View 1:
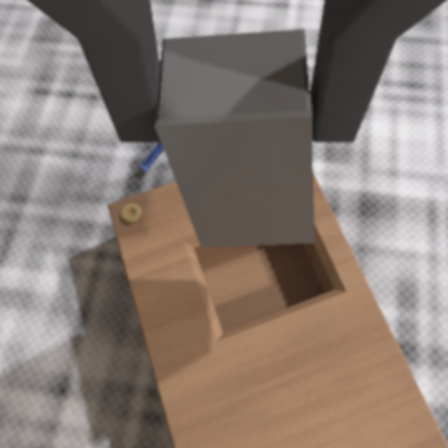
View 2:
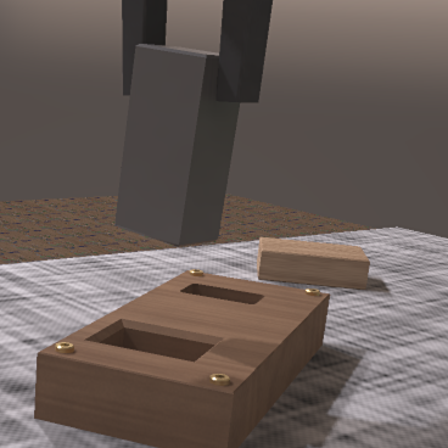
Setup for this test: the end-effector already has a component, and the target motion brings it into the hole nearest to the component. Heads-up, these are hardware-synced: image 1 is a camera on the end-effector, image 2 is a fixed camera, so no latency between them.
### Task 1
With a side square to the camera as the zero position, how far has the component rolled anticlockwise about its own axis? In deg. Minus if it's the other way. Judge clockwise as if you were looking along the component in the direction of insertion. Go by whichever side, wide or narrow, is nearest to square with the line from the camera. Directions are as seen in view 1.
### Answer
-8
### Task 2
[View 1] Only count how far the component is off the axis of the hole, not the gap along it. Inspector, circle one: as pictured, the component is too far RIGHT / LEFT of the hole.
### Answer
Left
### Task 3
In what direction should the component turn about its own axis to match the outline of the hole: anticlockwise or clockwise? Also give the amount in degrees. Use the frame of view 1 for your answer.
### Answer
20° anticlockwise
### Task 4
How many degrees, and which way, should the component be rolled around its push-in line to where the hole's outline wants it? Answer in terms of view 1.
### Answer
20° counterclockwise.
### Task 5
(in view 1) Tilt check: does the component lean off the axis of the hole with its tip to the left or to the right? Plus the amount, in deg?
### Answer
3° right
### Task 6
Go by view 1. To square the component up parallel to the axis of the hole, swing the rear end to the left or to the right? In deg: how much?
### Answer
3° right
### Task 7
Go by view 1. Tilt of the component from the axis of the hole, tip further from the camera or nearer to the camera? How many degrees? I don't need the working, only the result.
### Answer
0°
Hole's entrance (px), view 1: (262, 265)
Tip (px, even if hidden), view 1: (257, 208)
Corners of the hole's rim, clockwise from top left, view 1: (192, 244), (298, 206), (335, 287), (222, 330)
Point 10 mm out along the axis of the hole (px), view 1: (262, 249)
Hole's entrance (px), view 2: (155, 338)
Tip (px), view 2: (165, 234)
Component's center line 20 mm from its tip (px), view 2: (176, 161)
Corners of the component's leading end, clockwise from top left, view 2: (118, 227), (154, 222), (214, 241), (178, 246)
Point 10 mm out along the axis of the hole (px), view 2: (158, 305)
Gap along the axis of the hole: 30.6 mm
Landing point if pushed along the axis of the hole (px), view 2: (156, 340)
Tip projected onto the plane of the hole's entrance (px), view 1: (259, 262)
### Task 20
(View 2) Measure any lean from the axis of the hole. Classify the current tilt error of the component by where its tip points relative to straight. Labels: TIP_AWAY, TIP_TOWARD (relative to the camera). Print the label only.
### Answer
TIP_AWAY
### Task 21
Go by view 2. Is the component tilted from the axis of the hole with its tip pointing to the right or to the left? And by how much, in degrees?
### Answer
3° left
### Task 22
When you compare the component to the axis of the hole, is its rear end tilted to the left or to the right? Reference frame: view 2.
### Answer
Right
